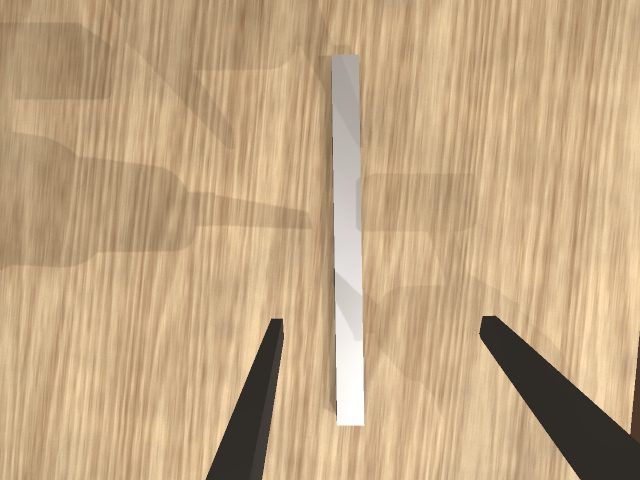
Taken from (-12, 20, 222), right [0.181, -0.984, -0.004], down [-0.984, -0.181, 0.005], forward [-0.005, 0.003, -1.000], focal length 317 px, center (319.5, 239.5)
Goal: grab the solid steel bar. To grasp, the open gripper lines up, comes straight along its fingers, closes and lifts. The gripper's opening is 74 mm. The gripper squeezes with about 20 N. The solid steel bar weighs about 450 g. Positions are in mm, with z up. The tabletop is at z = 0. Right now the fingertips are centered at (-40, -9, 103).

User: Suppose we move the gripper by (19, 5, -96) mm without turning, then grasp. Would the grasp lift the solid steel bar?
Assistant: Yes

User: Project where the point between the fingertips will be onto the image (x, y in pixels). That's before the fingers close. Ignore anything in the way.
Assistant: (353, 257)
